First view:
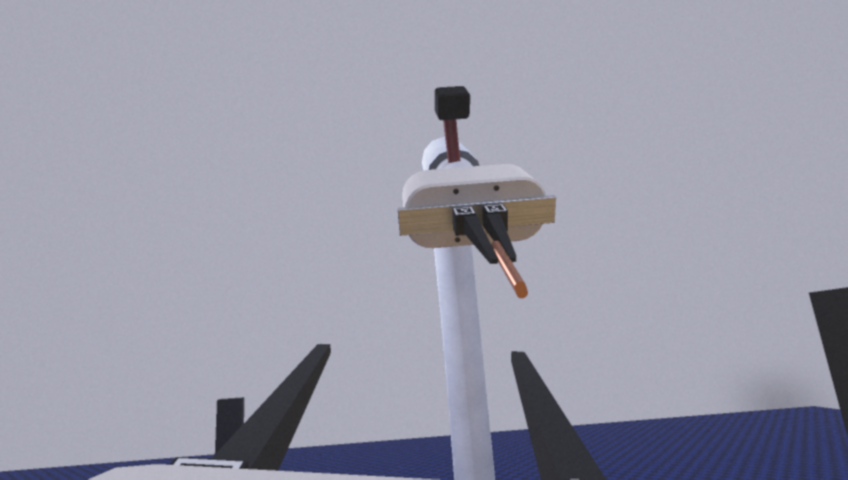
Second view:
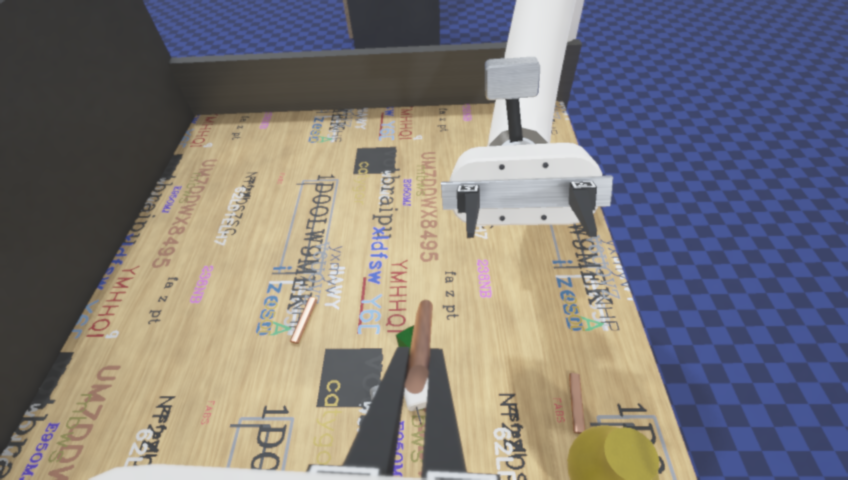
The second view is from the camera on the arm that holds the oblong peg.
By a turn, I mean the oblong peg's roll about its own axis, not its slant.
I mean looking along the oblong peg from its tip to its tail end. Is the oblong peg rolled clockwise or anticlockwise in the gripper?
anticlockwise
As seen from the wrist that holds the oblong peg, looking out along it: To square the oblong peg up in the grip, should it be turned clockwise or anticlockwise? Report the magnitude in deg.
16° anticlockwise
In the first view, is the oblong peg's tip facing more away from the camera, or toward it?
toward
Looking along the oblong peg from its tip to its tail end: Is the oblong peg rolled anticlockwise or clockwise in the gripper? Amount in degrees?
16° anticlockwise
